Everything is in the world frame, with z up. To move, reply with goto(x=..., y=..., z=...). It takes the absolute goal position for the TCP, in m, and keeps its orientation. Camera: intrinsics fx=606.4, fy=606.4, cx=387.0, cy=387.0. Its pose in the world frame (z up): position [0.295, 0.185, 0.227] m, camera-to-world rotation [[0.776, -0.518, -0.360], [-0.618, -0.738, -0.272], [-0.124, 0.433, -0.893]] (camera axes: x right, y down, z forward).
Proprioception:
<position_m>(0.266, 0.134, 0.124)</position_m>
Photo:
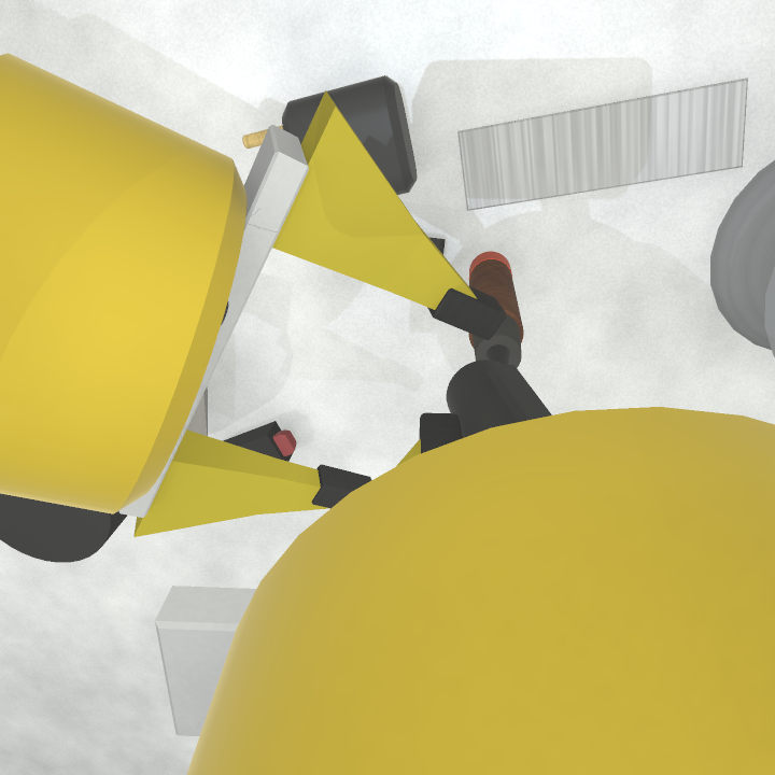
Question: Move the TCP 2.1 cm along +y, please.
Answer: goto(x=0.266, y=0.155, z=0.124)
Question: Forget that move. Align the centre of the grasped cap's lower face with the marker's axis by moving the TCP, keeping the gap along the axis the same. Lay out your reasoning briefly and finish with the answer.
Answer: Now at (0.266, 0.134, 0.124)
Move by (0.002, -0.005, 0.000)
x: 0.266 + 0.002 = 0.268
y: 0.134 - 0.005 = 0.129
z: 0.124 + 0.000 = 0.124
So: goto(x=0.268, y=0.129, z=0.124)
